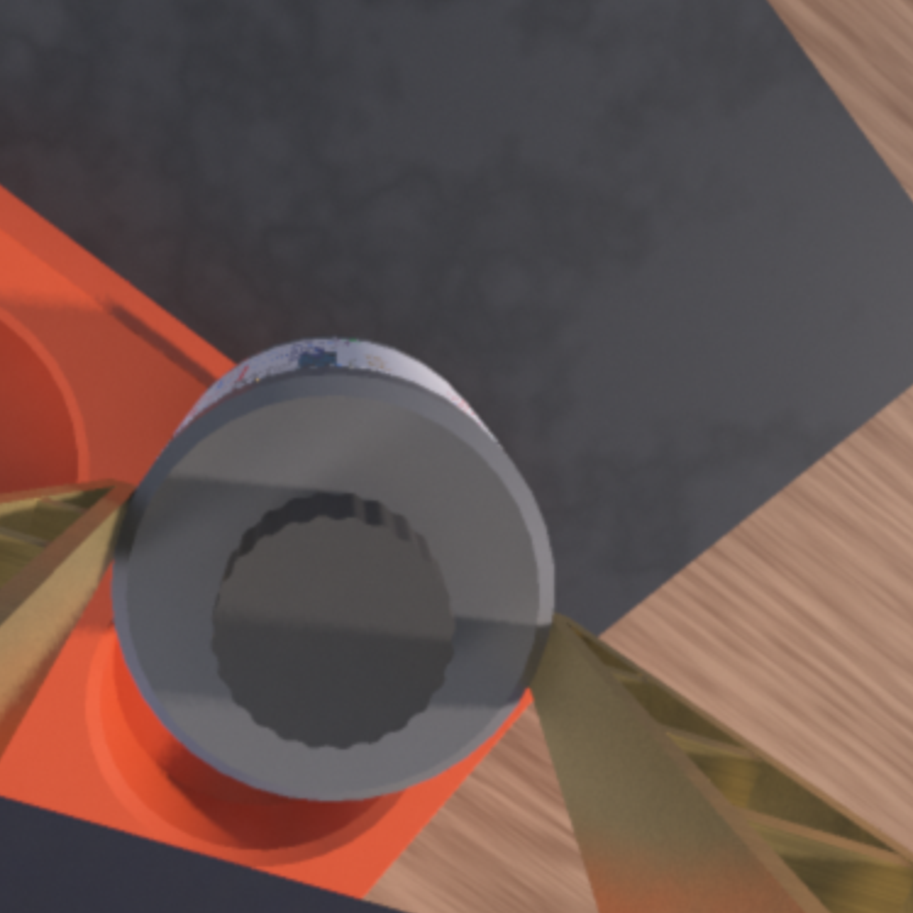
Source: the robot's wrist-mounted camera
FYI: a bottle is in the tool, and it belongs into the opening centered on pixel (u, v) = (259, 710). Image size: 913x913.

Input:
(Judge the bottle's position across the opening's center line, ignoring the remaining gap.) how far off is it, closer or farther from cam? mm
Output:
closer, 36 mm

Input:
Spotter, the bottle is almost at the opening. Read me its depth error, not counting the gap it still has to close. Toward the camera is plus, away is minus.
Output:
+36 mm

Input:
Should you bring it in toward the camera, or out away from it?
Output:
Out away from it

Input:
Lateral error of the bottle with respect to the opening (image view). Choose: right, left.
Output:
Right

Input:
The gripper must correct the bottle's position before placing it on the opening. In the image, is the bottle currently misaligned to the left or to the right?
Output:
To the right

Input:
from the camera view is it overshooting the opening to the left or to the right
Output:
to the right

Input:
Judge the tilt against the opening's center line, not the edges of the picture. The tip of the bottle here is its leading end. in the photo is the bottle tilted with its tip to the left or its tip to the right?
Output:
right

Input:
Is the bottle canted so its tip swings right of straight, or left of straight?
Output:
Right

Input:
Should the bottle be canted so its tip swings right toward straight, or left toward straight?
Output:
Left
